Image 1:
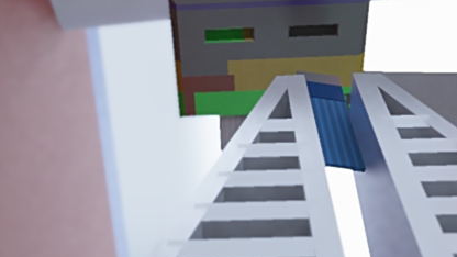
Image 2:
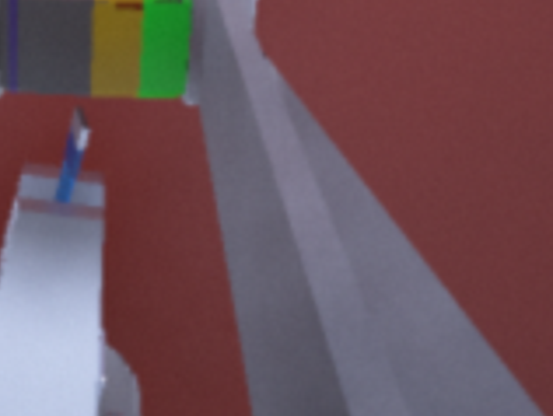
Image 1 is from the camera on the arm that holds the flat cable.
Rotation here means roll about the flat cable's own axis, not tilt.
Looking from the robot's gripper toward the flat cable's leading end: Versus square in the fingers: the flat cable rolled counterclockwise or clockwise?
clockwise

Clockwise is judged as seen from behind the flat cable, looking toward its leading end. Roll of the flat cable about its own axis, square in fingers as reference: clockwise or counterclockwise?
clockwise

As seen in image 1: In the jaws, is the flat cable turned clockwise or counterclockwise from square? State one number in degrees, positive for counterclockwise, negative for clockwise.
-10.8
